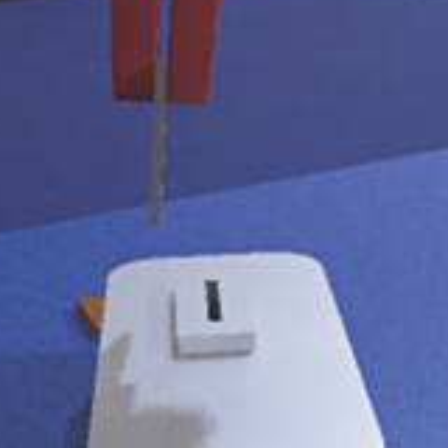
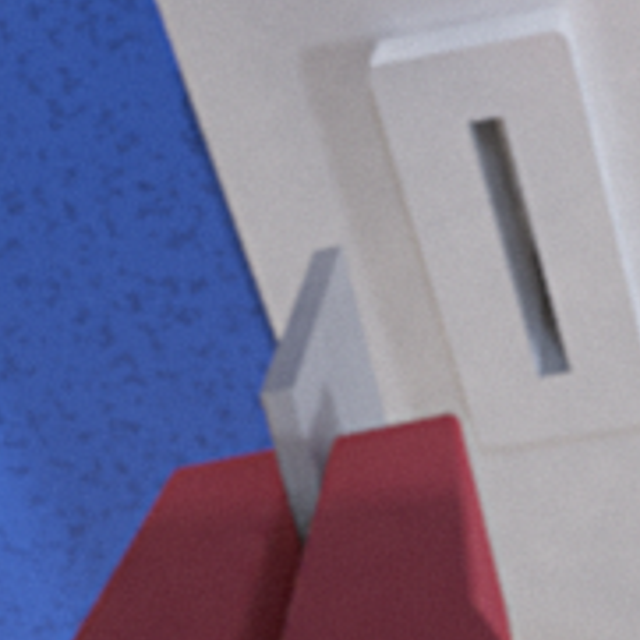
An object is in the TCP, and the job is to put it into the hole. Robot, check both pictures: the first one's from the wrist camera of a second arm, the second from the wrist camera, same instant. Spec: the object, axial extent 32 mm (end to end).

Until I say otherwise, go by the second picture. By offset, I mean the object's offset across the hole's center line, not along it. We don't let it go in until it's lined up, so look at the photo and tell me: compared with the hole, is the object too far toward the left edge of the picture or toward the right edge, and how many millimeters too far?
Toward the left edge, 10.4 mm

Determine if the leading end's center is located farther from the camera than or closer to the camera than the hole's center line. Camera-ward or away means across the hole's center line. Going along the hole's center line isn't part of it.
farther

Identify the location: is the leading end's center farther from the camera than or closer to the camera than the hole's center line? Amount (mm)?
3.7 mm farther

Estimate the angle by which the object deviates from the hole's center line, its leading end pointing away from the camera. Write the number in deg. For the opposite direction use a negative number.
18.1

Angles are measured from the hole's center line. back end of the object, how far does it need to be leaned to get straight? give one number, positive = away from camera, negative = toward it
+18.1°
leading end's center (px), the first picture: (154, 227)
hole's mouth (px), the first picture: (213, 300)
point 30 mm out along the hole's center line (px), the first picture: (207, 158)
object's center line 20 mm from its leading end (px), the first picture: (159, 127)
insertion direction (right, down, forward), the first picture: [0.01, 0.95, 0.32]
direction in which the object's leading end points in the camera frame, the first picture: [-0.05, 1.00, 0.01]
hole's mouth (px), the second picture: (521, 252)
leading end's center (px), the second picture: (367, 399)
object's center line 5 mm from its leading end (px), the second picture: (361, 423)
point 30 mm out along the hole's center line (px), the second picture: (505, 497)
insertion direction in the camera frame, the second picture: [0.07, -0.56, 0.82]
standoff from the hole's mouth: 16.3 mm
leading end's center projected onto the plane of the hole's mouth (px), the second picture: (386, 276)
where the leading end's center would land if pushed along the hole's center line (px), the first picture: (159, 303)
